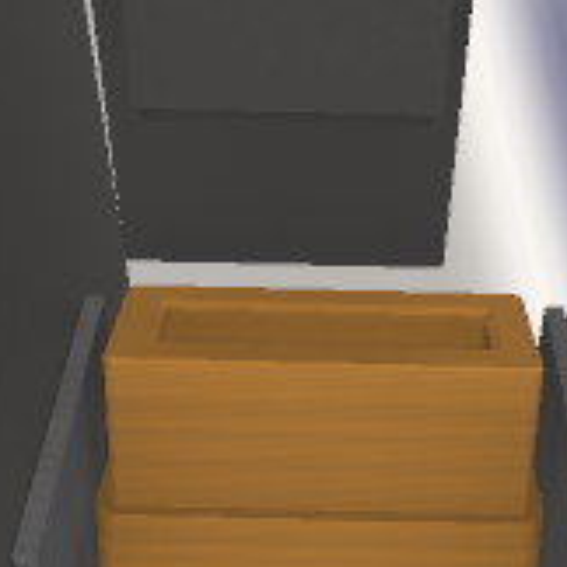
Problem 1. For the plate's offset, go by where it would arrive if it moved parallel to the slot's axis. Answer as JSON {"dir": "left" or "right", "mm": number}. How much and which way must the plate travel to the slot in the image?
{"dir": "right", "mm": 3.9}
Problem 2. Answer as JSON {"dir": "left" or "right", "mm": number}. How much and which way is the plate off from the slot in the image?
{"dir": "left", "mm": 3.9}
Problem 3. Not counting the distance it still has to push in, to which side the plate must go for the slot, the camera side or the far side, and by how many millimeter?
To the camera side, 1.6 mm.
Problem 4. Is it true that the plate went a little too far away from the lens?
Yes
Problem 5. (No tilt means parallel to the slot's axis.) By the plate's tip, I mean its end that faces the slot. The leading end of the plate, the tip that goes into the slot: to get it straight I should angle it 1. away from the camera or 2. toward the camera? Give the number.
2
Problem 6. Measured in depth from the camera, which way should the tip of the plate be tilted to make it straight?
Toward the camera
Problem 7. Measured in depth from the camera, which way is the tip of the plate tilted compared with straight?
Away from the camera
